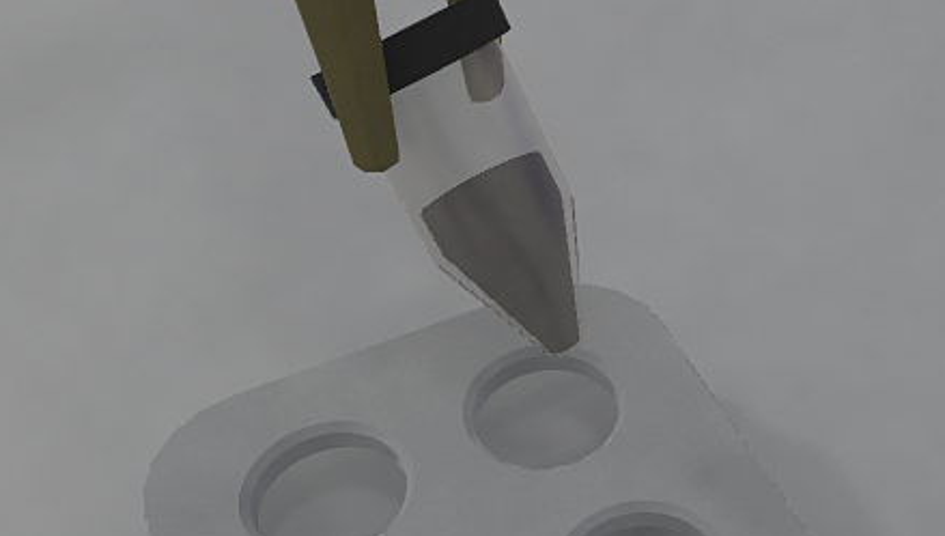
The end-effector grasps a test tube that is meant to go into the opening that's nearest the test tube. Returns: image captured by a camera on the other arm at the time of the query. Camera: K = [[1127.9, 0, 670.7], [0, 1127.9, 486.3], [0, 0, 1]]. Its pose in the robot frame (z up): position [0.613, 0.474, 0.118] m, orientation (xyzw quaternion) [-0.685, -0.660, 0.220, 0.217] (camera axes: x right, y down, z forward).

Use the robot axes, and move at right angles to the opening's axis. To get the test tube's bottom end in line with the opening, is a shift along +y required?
No
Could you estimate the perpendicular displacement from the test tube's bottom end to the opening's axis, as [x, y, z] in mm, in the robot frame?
[-2.2, -5.6, 0.0]
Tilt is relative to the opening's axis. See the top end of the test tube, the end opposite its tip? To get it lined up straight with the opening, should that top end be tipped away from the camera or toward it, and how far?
Toward the camera, 29.2 degrees.
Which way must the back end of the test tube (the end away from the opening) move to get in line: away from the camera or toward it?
Toward it
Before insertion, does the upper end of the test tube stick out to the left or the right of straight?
left
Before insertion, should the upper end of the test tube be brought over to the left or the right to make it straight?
right
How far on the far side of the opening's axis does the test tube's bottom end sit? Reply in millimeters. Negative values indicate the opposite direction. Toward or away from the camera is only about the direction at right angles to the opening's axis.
-2.9
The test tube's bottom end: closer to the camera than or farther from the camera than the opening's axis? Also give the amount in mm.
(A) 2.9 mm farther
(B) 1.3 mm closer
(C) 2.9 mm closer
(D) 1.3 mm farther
C
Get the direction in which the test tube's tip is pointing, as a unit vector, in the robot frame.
[0.41, 0.39, -0.83]
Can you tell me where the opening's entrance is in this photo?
(544, 404)
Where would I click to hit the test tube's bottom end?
(568, 349)
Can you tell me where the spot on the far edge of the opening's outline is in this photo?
(537, 350)
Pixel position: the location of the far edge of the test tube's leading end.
(569, 342)
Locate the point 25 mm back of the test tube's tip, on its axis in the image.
(495, 212)
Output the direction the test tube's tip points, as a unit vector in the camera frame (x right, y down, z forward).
[0.41, 0.80, 0.43]
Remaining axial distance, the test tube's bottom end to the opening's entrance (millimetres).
16.4 mm
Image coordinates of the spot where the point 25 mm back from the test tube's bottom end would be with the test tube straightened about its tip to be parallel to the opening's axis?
(552, 233)
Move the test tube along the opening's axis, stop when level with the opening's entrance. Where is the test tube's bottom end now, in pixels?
(576, 412)
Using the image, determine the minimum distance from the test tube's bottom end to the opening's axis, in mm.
6.0
